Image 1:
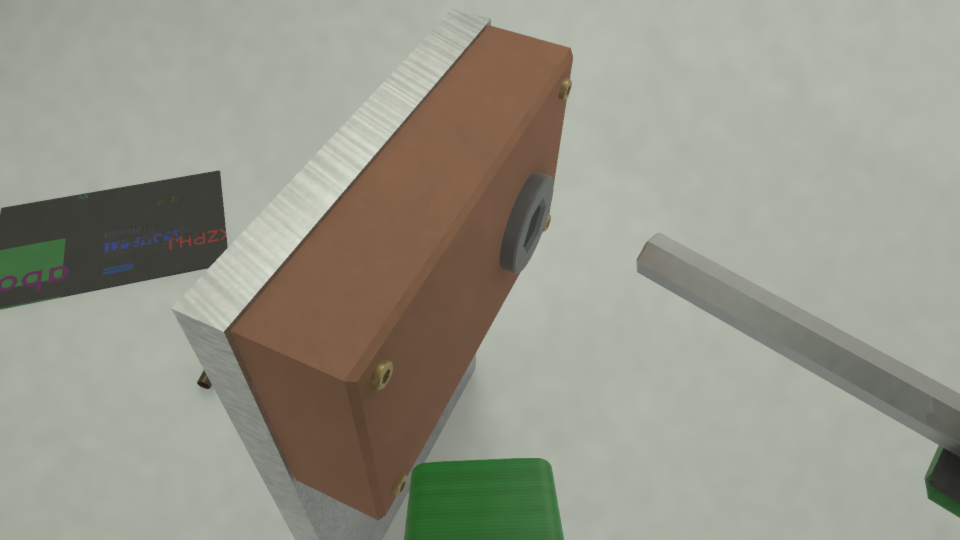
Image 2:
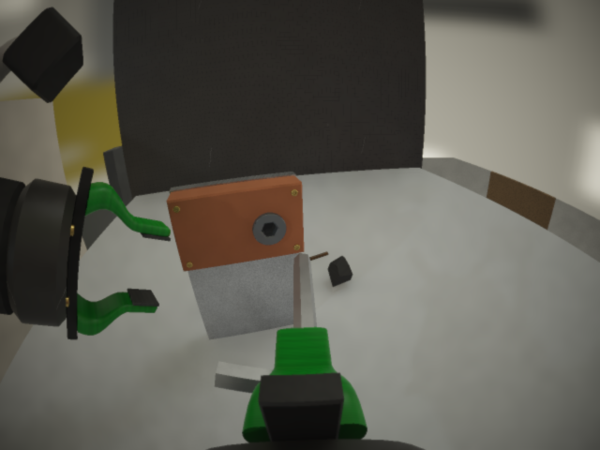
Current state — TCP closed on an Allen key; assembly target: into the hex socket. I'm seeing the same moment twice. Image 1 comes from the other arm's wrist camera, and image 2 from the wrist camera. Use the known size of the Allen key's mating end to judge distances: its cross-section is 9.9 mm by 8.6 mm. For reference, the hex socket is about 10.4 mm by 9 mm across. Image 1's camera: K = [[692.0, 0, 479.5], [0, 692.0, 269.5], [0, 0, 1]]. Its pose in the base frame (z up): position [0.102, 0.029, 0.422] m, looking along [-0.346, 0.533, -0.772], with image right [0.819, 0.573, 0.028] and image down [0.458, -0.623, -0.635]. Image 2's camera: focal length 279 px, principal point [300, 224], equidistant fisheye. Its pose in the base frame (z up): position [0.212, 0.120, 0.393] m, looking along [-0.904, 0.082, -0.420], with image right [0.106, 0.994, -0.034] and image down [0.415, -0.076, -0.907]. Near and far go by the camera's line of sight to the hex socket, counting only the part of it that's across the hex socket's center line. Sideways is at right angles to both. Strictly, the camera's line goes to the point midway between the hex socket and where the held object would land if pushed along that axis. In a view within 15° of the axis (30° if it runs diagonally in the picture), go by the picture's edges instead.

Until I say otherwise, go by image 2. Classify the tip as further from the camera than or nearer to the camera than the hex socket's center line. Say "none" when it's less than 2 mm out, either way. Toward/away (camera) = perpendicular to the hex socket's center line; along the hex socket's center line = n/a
further
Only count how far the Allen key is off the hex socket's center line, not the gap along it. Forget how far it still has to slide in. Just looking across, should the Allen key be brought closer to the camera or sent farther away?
closer
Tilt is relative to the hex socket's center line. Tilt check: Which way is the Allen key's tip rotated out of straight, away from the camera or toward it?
The tip is rotated 7.1° away from the camera.
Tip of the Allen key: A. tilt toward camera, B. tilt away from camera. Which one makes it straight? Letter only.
A
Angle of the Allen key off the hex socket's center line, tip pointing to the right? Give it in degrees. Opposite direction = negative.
13.6
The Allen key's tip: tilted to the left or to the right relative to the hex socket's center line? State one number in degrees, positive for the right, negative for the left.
13.6
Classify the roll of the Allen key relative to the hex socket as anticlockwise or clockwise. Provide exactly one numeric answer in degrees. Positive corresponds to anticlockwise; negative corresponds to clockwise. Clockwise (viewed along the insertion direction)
-12.9
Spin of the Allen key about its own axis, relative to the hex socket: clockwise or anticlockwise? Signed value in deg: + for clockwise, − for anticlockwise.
12.9
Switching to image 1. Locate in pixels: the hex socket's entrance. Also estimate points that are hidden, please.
[535, 225]
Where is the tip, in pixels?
[645, 251]
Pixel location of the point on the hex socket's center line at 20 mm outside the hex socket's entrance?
[630, 259]
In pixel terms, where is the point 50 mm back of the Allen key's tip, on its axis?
[875, 378]
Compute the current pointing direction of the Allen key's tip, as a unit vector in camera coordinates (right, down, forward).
[-0.77, -0.49, 0.42]
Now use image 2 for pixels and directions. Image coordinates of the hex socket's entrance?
[269, 230]
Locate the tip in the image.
[302, 259]
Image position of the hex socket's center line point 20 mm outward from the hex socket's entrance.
[276, 245]
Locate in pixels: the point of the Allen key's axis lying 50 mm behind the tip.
[304, 318]
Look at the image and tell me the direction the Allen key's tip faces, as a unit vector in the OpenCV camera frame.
[-0.02, -0.39, 0.92]
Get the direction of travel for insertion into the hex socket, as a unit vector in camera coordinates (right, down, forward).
[-0.28, -0.39, 0.88]
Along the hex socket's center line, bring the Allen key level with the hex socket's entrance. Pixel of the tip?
[292, 242]
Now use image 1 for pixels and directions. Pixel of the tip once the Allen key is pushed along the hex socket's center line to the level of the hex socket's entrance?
[553, 219]
